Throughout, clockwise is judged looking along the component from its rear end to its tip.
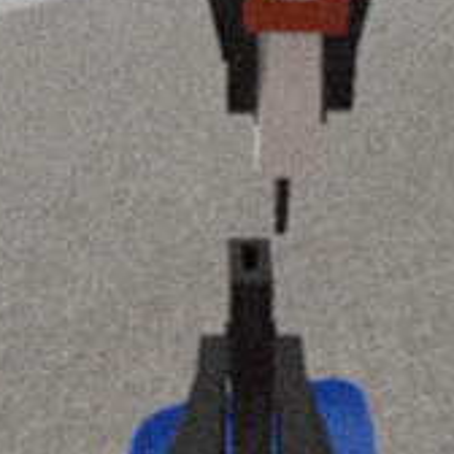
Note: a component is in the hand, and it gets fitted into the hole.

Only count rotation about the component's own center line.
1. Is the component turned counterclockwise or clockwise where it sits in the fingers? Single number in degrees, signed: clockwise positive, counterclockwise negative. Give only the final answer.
0
